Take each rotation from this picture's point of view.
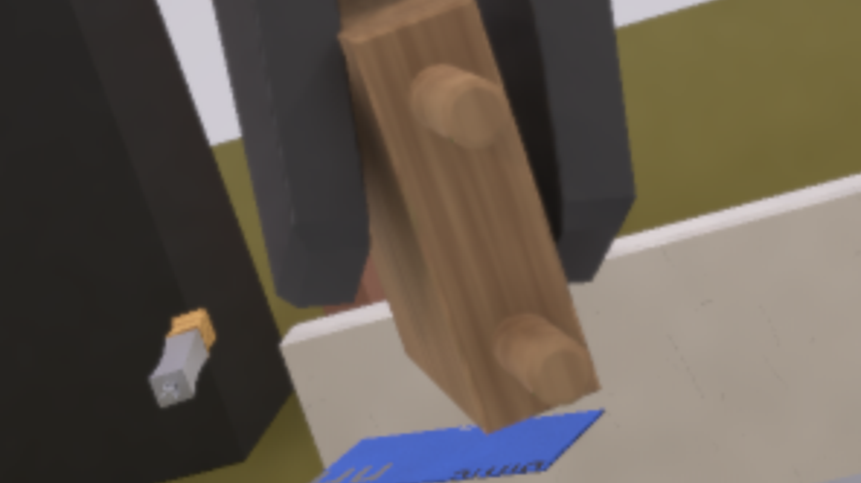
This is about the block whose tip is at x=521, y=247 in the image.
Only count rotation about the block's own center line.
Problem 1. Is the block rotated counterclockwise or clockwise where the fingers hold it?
counterclockwise

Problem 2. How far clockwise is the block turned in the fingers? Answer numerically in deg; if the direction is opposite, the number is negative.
-16
